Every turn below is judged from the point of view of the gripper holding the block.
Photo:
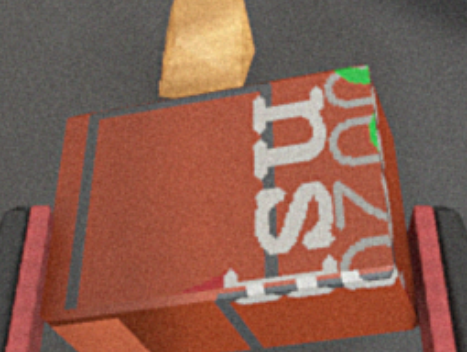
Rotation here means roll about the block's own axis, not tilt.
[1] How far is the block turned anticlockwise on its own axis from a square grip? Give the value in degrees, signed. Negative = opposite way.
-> 17
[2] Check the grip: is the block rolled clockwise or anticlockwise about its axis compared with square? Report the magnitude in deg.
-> anticlockwise, 17 degrees
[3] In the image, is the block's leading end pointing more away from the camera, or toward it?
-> away
